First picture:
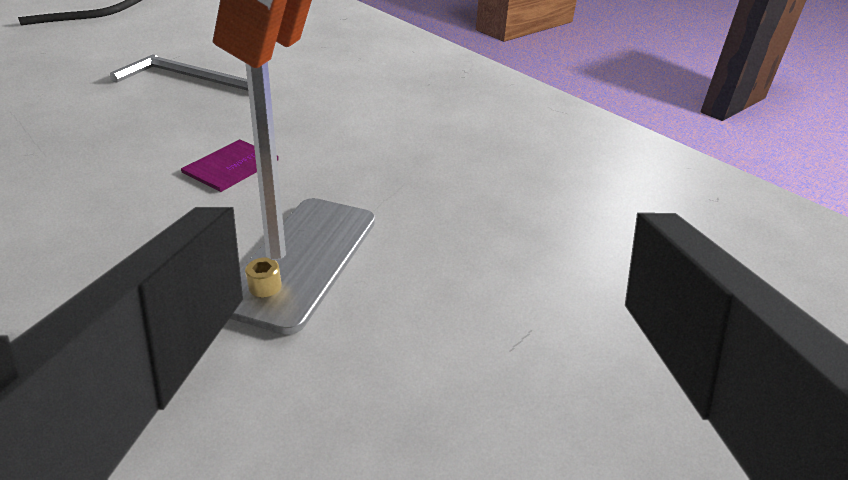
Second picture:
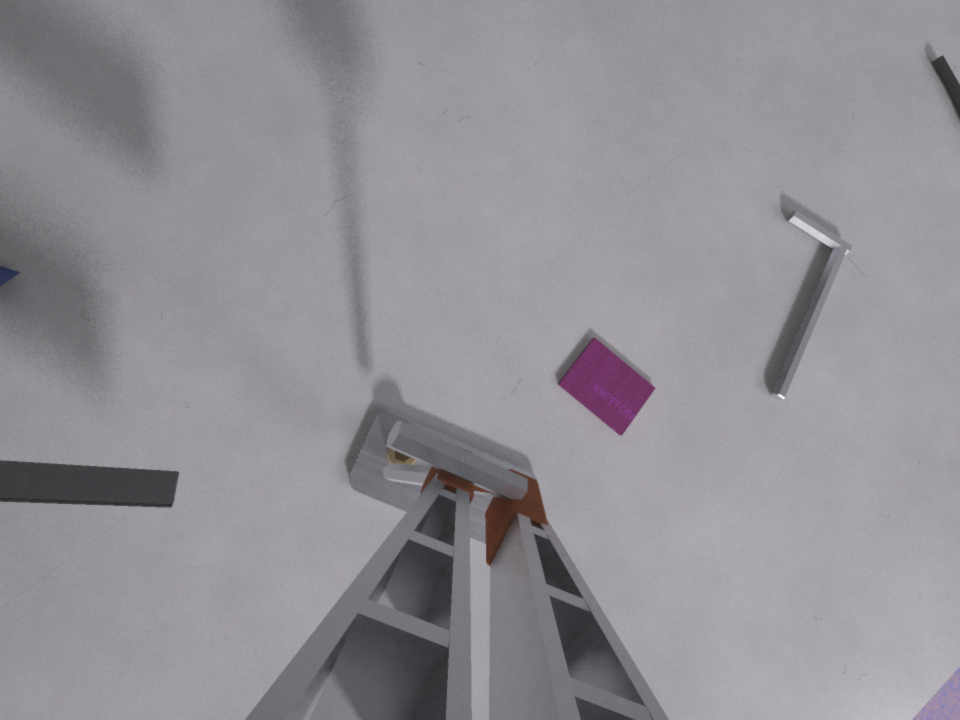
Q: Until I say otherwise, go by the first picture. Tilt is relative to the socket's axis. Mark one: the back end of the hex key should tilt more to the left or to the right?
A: left
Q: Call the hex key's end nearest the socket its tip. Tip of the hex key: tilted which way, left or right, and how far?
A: 3° to the left
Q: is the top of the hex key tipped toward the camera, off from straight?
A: no
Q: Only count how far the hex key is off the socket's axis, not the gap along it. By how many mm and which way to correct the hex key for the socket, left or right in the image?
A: 4.7 mm left
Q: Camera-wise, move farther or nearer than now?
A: Farther
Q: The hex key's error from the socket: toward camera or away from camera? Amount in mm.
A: Toward camera, 5.1 mm.
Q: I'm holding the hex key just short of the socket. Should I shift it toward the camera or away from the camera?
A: I should shift it away from the camera.
